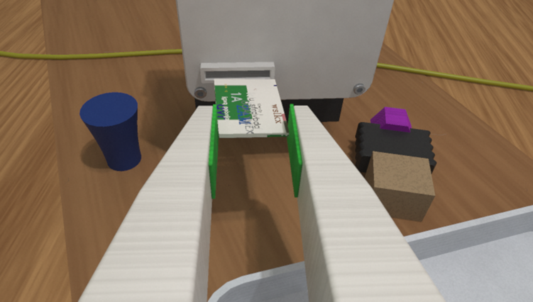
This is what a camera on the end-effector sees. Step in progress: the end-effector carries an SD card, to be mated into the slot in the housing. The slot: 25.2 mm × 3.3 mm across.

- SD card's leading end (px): (244, 81)
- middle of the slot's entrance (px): (237, 75)
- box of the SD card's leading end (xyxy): [213, 78, 274, 83]
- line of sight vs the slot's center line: 33°
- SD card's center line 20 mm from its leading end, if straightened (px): (247, 112)
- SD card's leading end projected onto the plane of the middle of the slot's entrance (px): (244, 79)
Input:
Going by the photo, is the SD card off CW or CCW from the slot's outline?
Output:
It's off 4° CW.
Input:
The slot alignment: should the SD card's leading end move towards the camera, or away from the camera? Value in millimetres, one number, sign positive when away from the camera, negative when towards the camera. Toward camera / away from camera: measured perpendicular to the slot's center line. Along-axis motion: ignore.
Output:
-2
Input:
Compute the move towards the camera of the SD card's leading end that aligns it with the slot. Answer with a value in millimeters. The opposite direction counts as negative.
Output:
2
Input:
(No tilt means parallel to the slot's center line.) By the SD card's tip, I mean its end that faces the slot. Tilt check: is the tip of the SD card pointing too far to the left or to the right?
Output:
left
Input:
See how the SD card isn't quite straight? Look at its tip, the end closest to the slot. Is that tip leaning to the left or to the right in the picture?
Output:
Left
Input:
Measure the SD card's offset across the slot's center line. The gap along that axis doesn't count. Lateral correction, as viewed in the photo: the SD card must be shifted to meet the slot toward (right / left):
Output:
Left
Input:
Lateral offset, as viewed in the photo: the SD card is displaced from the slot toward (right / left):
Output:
Right
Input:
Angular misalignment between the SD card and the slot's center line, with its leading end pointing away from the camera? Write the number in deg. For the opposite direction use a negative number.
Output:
0
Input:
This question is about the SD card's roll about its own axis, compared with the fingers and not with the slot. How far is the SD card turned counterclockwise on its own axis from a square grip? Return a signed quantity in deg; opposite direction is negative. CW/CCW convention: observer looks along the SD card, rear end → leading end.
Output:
-4
